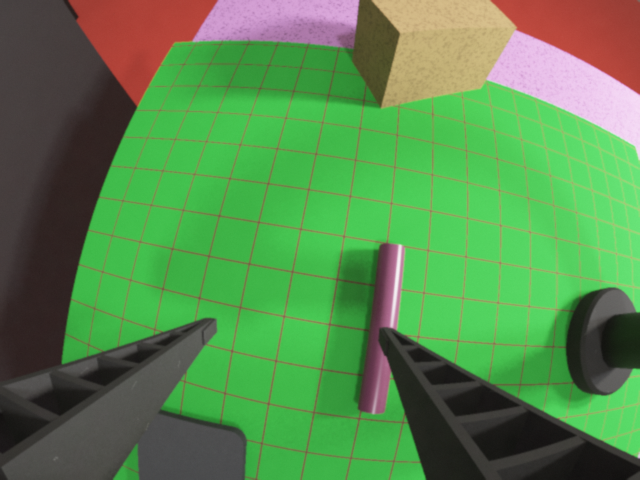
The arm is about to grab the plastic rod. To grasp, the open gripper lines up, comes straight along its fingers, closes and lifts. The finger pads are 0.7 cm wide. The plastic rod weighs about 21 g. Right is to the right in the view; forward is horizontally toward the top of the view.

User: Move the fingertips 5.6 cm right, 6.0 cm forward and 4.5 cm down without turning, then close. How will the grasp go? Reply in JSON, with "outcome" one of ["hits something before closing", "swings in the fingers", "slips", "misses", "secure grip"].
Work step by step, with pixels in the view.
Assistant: Open fingertips: (335, 226) and (446, 231)
Their height above the table: 1.5 cm
Way in: clear.
Between the pads: nothing. They close 0.5 cm to the side of it.
Answer: {"outcome": "misses"}

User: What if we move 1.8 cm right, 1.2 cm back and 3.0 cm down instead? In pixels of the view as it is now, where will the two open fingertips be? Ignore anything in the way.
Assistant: (267, 349) and (402, 353)

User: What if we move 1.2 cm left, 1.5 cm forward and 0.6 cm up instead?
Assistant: (189, 289) and (352, 299)
